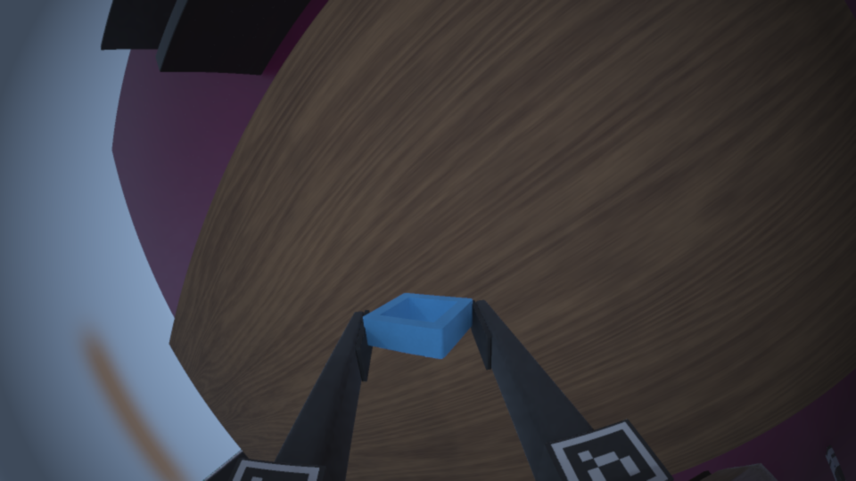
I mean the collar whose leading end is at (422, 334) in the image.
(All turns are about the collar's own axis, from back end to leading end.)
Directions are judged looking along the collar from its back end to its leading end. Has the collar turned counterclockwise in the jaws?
no
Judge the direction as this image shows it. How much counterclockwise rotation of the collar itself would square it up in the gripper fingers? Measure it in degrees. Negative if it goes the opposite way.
+29
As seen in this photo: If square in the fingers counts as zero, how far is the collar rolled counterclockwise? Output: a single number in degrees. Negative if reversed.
-29
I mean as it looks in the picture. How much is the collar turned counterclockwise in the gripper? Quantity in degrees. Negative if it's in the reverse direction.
-29
